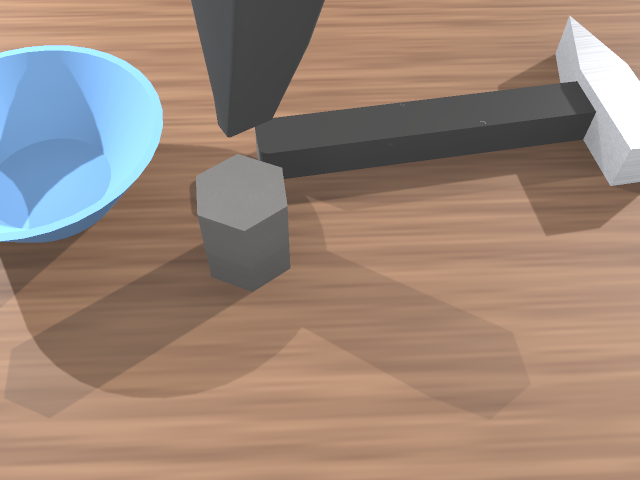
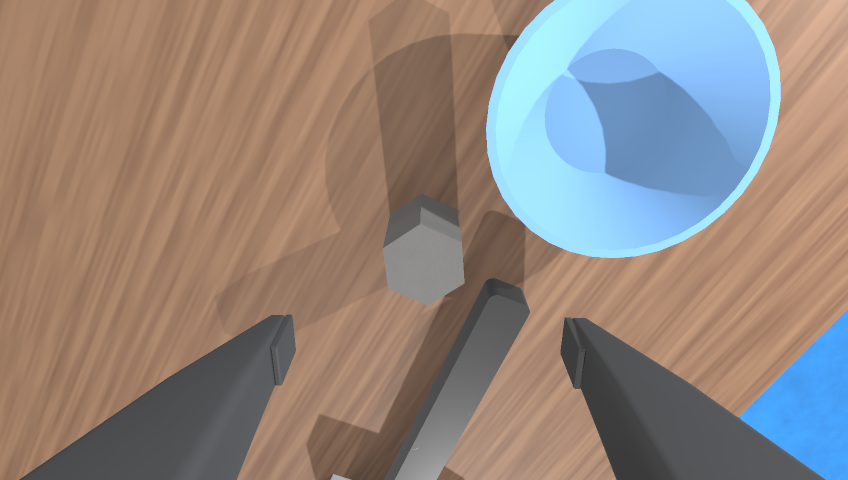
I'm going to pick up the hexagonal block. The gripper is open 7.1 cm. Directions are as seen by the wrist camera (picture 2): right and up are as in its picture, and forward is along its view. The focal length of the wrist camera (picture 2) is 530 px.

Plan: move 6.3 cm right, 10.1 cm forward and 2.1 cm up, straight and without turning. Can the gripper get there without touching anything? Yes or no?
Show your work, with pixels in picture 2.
Path of the gripper's tip: [428, 333] to [565, 248]
Height above the table: 10.7 cm to 0.5 cm
After 8.2 cm, a finger hits the hexagonal block at [442, 279].
Answer: No
